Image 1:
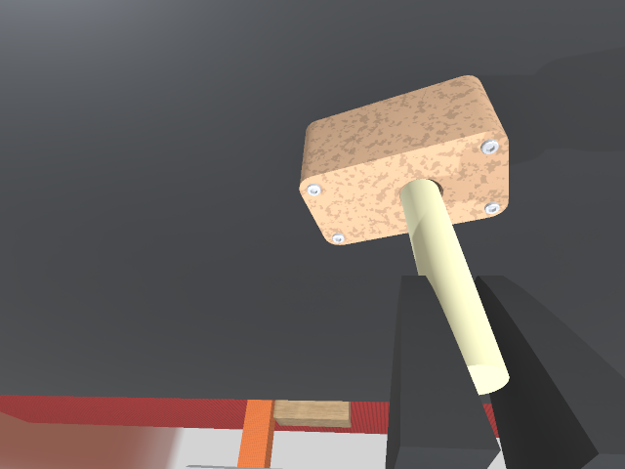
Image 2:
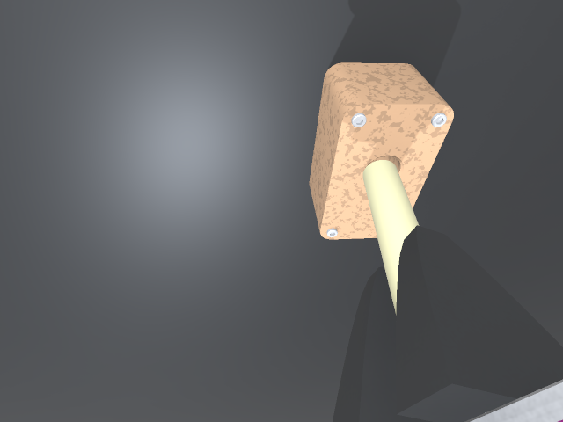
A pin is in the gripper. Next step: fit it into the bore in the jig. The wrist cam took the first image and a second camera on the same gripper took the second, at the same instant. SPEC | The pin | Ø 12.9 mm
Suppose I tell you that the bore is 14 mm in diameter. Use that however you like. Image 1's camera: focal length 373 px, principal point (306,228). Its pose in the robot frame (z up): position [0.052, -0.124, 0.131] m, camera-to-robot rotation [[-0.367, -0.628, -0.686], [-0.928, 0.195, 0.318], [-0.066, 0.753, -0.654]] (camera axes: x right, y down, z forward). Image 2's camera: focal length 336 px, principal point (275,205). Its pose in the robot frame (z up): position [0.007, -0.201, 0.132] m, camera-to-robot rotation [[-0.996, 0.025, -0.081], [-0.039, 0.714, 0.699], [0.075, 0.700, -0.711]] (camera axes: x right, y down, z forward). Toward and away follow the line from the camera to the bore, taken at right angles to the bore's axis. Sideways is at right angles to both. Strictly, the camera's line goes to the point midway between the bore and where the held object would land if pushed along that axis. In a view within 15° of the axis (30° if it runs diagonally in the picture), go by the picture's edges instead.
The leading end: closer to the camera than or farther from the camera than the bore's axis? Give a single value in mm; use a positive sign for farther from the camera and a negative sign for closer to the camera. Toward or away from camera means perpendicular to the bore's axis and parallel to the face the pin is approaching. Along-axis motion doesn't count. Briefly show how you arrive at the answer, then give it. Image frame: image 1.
Image 1: leading end at (419,194), bore at (419,195)
Image 2: leading end at (379,174), bore at (383,172)
Let g be the gap along the axis, d the offset away from image 1's camera, and s the offset to the right in image 1
s ≈ -0.1 mm
In image 1 it looks -0.4 mm out along the axis: 0.71 g + 0.71 d = -0.4
In image 2 it looks -1.4 mm across the axis (right is positive): 0.82 d + 0.57 s = -1.4
Solving: g = 1.1 mm, d = -1.6 mm
Answer: -1.6
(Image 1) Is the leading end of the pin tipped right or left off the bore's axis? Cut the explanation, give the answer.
Left
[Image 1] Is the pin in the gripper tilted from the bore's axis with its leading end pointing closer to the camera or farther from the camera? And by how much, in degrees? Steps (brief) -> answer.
If it were straight, the pin would be seen about 45° from end-on
It's seen about 37° from end-on
Its tail end leans 45 - 37 = 8° closer to the camera, so its leading end points farther from the camera
Answer: Farther, 8°
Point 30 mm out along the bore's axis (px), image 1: (433,265)
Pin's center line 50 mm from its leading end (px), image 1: (455,313)
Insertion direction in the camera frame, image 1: [0.07, -0.75, 0.65]
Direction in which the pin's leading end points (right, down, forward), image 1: [0.05, -0.65, 0.76]
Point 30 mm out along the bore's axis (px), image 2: (411,230)
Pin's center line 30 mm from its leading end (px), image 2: (397,229)
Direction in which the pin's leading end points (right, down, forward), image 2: [0.05, -0.65, 0.76]
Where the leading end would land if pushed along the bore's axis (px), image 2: (379,172)
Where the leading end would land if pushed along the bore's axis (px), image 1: (419,192)
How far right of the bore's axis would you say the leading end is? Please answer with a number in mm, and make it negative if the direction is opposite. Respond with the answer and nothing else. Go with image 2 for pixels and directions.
-1.4
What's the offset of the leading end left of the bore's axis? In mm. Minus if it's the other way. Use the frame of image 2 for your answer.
1.4
